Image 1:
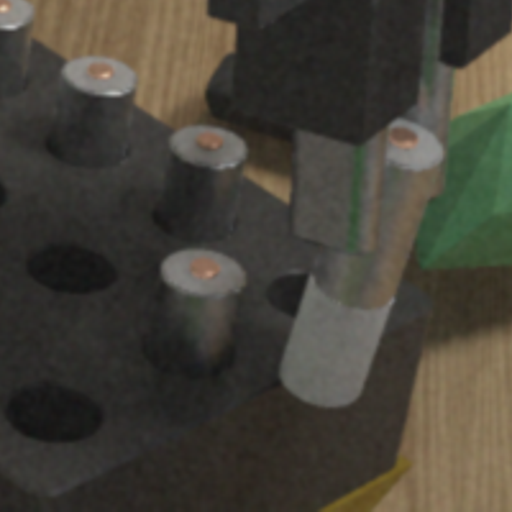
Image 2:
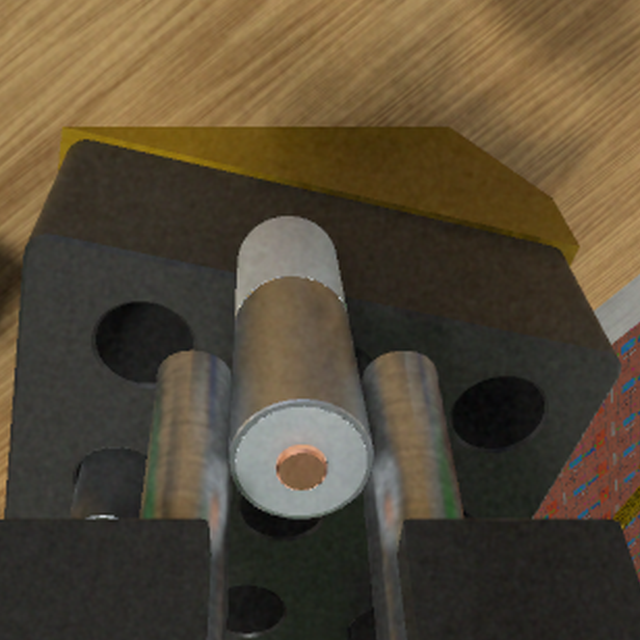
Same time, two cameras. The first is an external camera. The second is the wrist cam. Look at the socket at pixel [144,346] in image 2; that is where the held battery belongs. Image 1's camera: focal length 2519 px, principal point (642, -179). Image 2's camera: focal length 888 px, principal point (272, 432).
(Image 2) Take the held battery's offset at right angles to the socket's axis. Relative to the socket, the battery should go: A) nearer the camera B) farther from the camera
B
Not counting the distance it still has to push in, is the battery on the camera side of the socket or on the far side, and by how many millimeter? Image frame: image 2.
On the camera side, 17.5 mm.
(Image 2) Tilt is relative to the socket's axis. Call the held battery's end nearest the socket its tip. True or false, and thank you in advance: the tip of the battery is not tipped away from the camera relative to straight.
False
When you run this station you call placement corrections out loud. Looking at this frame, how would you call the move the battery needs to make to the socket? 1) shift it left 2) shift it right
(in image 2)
1
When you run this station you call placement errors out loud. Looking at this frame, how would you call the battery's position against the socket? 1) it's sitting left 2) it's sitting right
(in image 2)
2
